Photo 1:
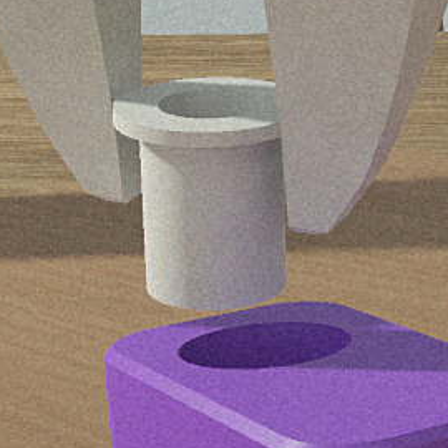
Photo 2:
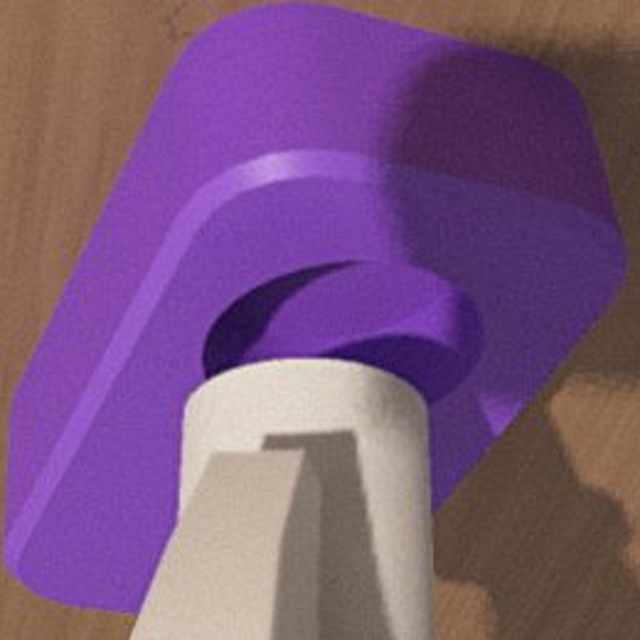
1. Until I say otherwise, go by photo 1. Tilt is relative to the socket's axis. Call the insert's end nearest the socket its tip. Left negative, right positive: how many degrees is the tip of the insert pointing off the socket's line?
-2.4°

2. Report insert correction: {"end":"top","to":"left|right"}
{"end":"top","to":"left"}

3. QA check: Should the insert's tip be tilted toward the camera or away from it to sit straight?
The tip should be tilted 8.7° toward the camera.

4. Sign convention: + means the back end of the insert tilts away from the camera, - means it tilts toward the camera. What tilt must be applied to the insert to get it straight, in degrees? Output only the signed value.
+8.7

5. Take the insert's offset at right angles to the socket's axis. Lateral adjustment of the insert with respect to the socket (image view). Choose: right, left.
Right
